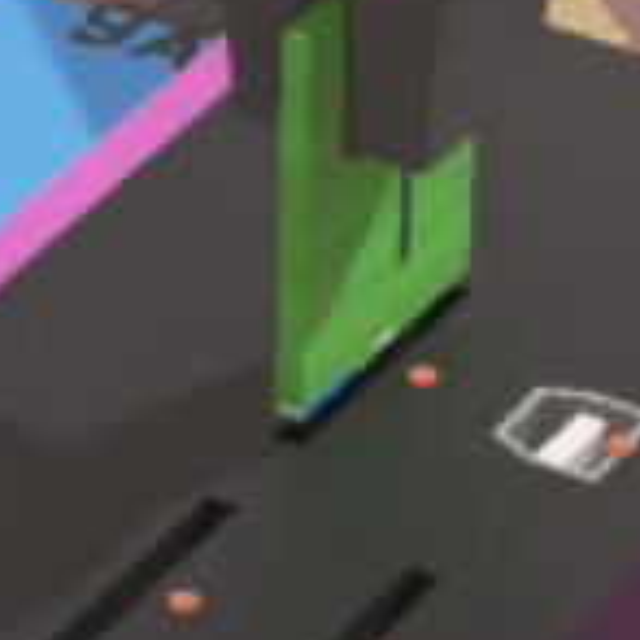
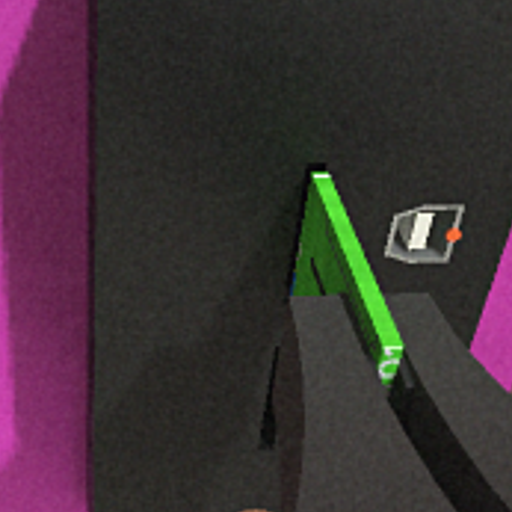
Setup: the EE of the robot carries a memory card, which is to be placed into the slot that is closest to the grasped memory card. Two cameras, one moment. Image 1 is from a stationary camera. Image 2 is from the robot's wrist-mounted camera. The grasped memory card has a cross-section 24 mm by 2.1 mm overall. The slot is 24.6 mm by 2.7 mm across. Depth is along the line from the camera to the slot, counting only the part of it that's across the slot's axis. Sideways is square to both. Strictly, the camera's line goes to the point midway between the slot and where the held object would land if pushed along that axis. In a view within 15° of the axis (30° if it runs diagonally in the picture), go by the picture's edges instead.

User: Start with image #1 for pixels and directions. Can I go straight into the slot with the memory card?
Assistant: Yes. It's lined up and straight, so slide it straight in.
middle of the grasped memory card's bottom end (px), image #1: (373, 340)
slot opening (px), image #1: (373, 362)
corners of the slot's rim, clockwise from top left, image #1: (270, 437), (441, 279), (473, 290), (302, 448)
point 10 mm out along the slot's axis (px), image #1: (376, 246)
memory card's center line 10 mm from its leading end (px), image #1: (376, 224)
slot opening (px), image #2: (303, 237)
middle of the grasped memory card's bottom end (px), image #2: (306, 245)
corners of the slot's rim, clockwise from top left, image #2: (306, 162), (326, 162), (300, 303), (282, 303)
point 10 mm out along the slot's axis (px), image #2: (320, 284)
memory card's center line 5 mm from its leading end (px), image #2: (314, 269)
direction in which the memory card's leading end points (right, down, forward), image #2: [-0.02, -0.60, 0.80]
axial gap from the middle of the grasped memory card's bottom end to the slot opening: 1.9 mm
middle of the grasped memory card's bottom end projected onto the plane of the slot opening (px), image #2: (303, 237)
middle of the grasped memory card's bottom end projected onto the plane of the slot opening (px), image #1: (373, 362)
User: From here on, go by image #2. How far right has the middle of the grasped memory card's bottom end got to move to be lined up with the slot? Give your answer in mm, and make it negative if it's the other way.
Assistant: 0.0
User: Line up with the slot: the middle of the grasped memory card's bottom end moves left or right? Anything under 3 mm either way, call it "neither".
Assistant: neither
